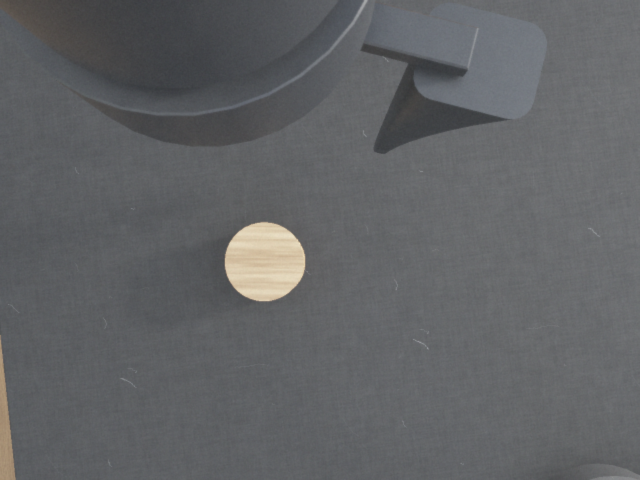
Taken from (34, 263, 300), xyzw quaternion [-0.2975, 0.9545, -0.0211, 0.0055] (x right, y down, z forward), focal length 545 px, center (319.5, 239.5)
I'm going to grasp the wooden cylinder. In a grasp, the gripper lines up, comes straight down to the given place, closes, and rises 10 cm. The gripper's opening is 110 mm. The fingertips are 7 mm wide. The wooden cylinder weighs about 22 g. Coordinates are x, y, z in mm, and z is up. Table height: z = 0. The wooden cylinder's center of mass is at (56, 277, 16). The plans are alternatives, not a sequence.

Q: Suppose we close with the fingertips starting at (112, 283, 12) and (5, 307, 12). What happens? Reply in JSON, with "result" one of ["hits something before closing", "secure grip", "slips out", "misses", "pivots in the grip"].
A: {"result": "slips out"}

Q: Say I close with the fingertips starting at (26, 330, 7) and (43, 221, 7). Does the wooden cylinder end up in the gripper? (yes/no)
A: no

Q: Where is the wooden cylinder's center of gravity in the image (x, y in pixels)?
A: (267, 261)
